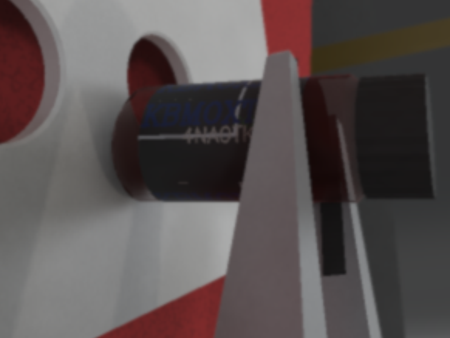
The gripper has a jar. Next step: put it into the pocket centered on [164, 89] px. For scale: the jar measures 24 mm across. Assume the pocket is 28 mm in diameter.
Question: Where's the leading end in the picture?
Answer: (140, 143)
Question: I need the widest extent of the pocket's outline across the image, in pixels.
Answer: 114 px
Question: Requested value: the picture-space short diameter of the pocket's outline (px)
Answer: 62 px
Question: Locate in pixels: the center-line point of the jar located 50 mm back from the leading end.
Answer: (374, 136)
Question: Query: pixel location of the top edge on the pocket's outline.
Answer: (154, 33)
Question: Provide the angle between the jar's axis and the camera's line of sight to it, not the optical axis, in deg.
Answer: 57°
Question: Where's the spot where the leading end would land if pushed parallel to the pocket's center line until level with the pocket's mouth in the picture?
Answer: (134, 144)
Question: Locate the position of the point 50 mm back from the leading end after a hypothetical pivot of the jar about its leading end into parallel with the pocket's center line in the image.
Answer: (368, 100)
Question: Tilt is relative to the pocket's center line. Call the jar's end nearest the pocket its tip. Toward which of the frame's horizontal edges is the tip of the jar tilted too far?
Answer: Toward the top edge
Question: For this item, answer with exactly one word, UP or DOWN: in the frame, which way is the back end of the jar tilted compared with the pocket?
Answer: DOWN
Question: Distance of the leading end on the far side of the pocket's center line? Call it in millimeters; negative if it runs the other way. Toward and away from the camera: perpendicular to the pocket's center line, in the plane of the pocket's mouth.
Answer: -15.8
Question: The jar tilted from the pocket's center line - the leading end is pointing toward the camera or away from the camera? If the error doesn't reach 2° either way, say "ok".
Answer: ok
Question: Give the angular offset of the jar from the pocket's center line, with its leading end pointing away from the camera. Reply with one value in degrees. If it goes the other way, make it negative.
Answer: -1
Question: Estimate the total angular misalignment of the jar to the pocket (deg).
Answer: 8°
